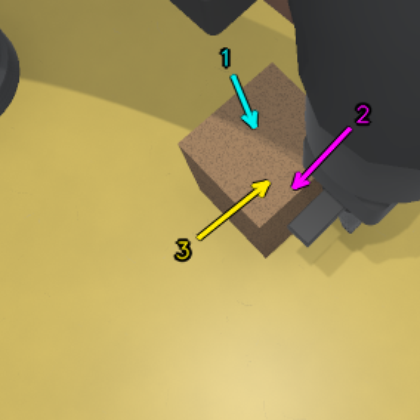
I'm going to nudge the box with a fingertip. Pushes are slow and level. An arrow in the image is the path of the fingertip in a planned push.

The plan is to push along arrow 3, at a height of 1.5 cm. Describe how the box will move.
It slides along with almost no turn.
